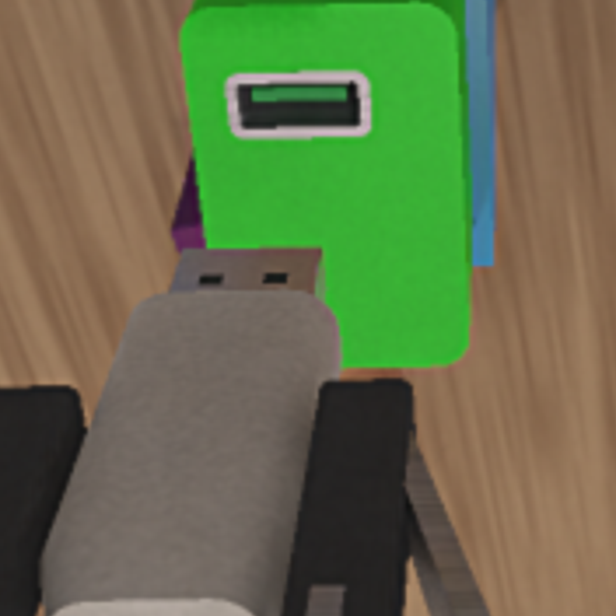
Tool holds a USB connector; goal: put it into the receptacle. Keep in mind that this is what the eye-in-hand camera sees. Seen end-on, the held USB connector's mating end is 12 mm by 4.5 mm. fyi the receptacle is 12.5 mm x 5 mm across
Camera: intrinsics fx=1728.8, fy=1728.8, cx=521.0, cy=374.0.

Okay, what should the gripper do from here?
It's lined up and straight, so guide it straight in.
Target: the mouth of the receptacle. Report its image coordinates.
(299, 105)
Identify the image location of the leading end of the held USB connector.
(254, 269)
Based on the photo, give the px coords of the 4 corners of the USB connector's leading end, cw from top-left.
(181, 247), (322, 244), (327, 291), (187, 294)
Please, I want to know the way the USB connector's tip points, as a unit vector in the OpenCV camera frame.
[-0.01, -0.53, 0.85]
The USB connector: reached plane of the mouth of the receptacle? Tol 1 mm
No
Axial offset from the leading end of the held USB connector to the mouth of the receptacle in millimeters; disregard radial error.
35.1 mm
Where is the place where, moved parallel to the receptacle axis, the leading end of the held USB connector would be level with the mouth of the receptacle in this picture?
(296, 105)
